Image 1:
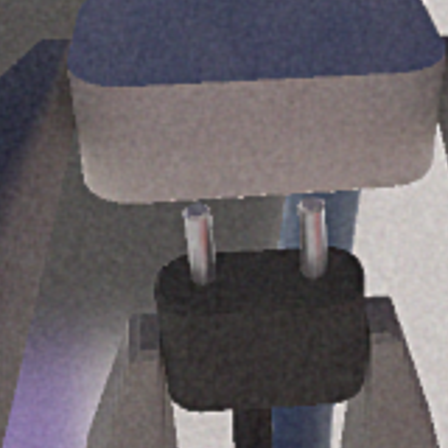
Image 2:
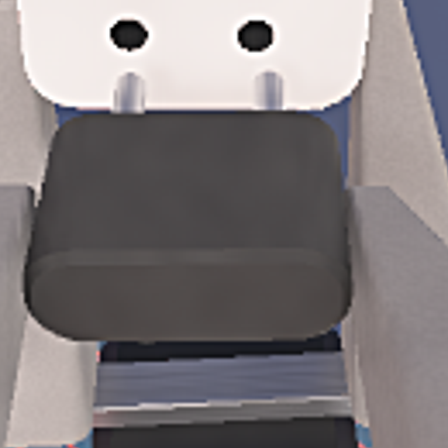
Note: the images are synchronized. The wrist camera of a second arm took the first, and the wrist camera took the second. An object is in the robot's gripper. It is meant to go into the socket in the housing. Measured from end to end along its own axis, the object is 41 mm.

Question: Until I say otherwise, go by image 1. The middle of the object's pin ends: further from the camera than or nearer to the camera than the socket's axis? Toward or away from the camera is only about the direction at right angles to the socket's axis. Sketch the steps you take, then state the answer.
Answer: Image 1: leading end at (254, 206), socket at (259, 139)
Image 2: leading end at (199, 82), socket at (192, 35)
Let g be the gap along the axis, d the offset away from image 1's camera, and s the offset to the right in image 1
s ≈ -1.1 mm
In image 1 it looks 10.9 mm out along the axis: 0.81 g - 0.59 d = 10.9
In image 2 it looks 6.4 mm out along the axis: 0.53 g - 0.85 d + 0.05 s = 6.4
Solving: g = 14.5 mm, d = 1.5 mm
So: Further
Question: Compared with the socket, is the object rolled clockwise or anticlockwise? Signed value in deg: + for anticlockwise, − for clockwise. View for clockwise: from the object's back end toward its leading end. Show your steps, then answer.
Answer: Across its leading end, its midline runs from (184, 210) to (324, 202)
Matched to the socket, that would run from (183, 212) to (323, 199)
So it's rolled about 3° anticlockwise
So: +3
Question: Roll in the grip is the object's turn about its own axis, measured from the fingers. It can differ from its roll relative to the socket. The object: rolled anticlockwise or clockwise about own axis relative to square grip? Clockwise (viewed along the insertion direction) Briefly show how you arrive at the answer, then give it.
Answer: Across its leading end, its midline runs from (184, 210) to (324, 202)
Square in the fingers, that would run from (183, 213) to (323, 199)
So it's rolled about 3° anticlockwise
So: Anticlockwise
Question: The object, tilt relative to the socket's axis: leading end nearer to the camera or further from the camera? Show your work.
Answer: Leading end at (254, 206)
30 mm back along its center line: (263, 336)
If it were straight, that would be at (256, 333)
The difference has a component of 3.4 px nearer to the camera
At about 4.31 px/mm, that's 3.4 / 4.31 = 0.8 mm
Its back end leans asin(0.8 / 30) = 2° that way, so its leading end points further from the camera
So: Further
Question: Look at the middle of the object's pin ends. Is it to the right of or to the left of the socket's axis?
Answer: Left
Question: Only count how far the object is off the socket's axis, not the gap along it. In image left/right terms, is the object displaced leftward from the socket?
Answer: Yes
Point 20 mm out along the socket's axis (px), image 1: (261, 237)
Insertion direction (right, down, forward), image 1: [0.00, -0.86, -0.51]
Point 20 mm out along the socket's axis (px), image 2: (192, 114)
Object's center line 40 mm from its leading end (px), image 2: (187, 296)
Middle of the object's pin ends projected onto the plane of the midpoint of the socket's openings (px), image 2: (199, 26)
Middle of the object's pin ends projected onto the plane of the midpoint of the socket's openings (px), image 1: (252, 133)
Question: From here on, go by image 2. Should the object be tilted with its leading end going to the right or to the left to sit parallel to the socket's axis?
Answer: Left
